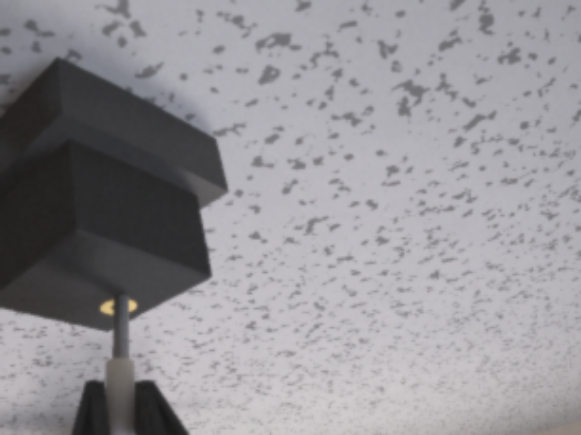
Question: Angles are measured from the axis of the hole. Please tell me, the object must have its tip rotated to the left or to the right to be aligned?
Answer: To the left.
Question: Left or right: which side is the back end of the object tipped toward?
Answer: Left
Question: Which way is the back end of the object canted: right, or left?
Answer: It's canted left.
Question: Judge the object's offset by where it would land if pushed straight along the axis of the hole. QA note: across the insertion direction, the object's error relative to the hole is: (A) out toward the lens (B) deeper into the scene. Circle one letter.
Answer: A
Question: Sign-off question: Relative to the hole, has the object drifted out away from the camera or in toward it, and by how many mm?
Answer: In toward the camera, 7.5 mm
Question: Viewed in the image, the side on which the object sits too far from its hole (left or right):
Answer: Right
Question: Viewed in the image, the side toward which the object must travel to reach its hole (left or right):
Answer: Left
